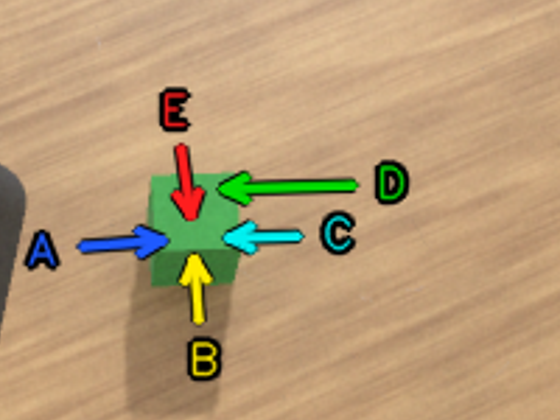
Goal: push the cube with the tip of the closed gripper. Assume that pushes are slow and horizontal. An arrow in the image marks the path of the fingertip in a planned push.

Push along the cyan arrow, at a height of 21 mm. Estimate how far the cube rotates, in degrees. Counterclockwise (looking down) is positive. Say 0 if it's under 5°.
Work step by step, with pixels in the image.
The push goes from [297, 236] to [229, 238].
In the image, it goes mostly left.
The center of mass is at [192, 230]. Projected to the push's height, it's at [194, 218].
The push's line passes below the center of mass.
Pushing left, below the center of mass, turns it clockwise.
Answer: -29
